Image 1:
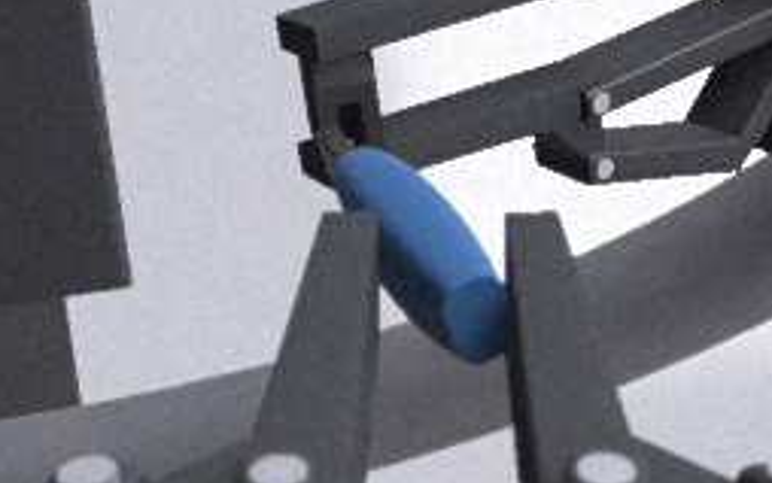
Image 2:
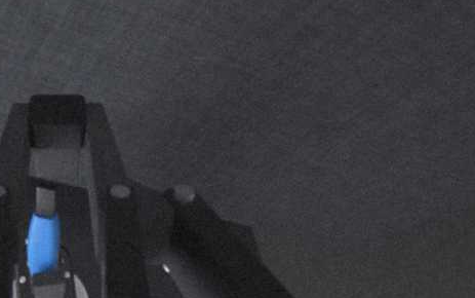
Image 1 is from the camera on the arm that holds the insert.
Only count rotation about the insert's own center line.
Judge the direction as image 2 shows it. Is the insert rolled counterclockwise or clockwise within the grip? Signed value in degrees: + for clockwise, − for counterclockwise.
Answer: 19
